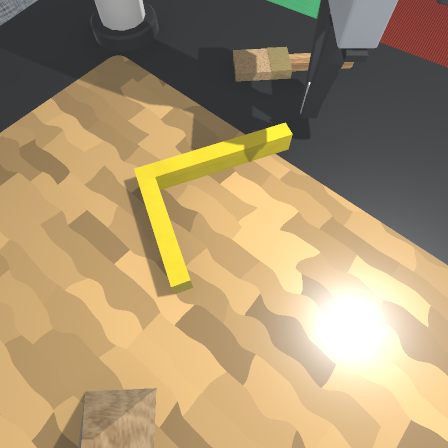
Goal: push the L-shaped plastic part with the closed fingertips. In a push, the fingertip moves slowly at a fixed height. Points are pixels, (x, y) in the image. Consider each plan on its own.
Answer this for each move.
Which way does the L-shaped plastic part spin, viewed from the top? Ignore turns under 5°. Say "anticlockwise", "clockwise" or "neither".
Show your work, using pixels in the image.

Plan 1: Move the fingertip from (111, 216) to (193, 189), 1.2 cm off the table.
Center of mass: (196, 186)
Looking along the push, its line passes 0.2 cm right of the center of mass.
That leaves almost no lever to turn it.
Answer: neither

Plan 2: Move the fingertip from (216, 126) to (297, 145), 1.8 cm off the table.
Center of mass: (196, 186)
Looking along the push, its line passes 7.7 cm left of the center of mass.
Pushing on the left turns it clockwise.
Answer: clockwise

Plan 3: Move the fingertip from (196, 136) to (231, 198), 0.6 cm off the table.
Center of mass: (196, 186)
Looking along the push, its line passes 2.8 cm left of the center of mass.
Pushing on the left turns it clockwise.
Answer: clockwise

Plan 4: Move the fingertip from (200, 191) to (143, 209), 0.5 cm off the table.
Center of mass: (196, 186)
Looking along the push, its line passes 0.2 cm left of the center of mass.
That leaves almost no lever to turn it.
Answer: neither

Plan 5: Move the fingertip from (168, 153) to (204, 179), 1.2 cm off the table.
Center of mass: (196, 186)
Looking along the push, its line passes 1.2 cm left of the center of mass.
Pushing on the left turns it clockwise.
Answer: clockwise

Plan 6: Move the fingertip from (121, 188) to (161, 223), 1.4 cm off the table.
Center of mass: (196, 186)
Looking along the push, its line passes 5.4 cm right of the center of mass.
Pushing on the right turns it counterclockwise.
Answer: anticlockwise

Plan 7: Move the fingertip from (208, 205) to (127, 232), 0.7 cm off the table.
Center of mass: (196, 186)
Looking along the push, its line passes 2.2 cm left of the center of mass.
Pushing on the left turns it clockwise.
Answer: clockwise
